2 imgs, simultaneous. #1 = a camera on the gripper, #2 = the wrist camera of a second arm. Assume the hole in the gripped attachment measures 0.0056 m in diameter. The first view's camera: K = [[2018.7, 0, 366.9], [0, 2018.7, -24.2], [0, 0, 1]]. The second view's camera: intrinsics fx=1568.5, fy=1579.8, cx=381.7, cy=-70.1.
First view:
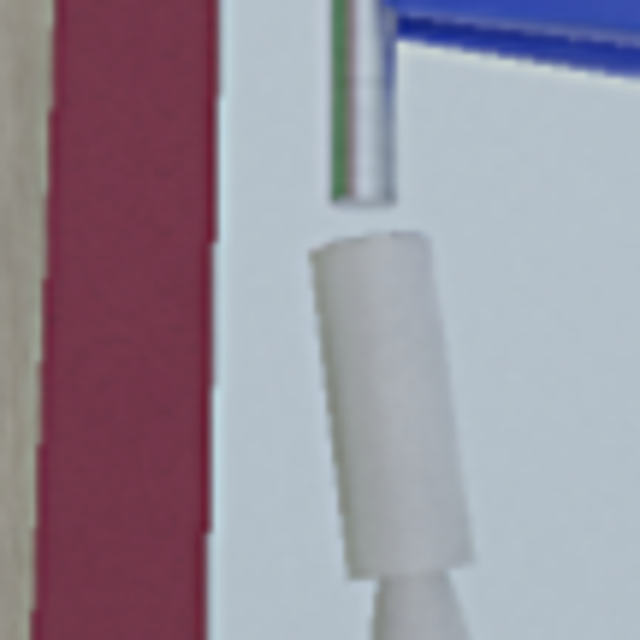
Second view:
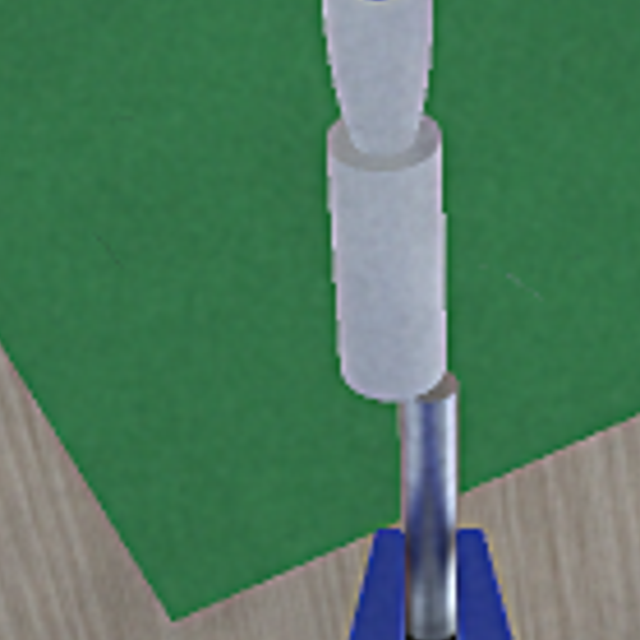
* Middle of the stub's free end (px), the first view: [363, 204]
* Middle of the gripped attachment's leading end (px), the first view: [370, 243]
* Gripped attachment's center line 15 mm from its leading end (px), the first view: [395, 442]
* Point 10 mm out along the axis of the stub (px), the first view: [363, 338]
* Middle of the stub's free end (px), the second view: [428, 383]
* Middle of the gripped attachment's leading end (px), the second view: [393, 365]
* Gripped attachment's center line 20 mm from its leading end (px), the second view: [385, 181]
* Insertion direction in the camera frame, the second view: [0.02, 0.94, 0.34]
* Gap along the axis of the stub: 2.4 mm
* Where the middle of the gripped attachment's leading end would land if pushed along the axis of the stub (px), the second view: [394, 388]
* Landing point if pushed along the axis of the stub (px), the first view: [370, 212]
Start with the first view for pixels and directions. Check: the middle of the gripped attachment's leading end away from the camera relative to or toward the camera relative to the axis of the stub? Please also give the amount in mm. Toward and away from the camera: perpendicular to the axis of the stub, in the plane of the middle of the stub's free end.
3.1 mm away
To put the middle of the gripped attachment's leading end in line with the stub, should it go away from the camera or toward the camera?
Toward
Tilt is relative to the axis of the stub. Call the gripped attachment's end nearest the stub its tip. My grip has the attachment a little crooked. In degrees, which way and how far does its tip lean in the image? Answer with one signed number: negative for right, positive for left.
7.1°
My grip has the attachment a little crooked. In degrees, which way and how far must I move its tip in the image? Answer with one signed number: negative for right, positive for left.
-7.1°
